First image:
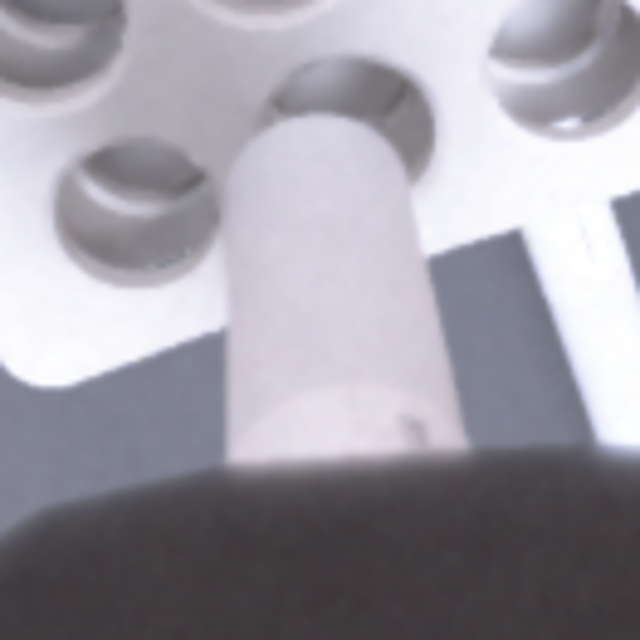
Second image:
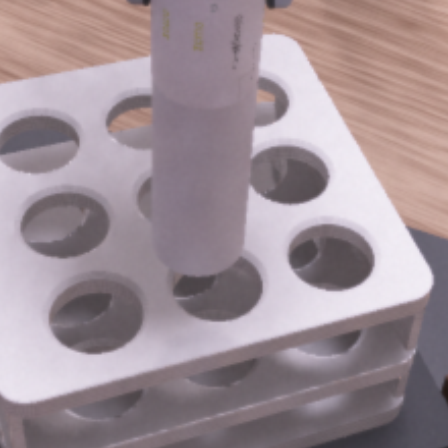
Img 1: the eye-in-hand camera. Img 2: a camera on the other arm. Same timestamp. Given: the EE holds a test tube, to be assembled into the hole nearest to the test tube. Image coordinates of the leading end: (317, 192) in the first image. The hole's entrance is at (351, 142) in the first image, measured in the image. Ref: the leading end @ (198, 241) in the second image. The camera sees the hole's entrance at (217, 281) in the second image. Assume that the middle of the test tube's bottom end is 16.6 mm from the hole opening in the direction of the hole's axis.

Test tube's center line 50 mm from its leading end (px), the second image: (203, 108)
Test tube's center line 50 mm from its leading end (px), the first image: (342, 411)
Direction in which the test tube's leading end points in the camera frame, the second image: [-0.09, 0.66, 0.75]
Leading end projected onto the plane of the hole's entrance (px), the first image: (311, 144)
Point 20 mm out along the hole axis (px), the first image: (361, 200)
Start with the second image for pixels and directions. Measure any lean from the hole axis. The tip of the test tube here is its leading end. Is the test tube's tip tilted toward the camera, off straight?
No.
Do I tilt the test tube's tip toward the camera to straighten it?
Yes.
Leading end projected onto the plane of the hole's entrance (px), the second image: (196, 281)
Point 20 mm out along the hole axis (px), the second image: (220, 233)
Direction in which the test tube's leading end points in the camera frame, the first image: [-0.08, -0.73, 0.67]
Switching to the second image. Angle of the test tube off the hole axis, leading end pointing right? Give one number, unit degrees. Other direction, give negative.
0
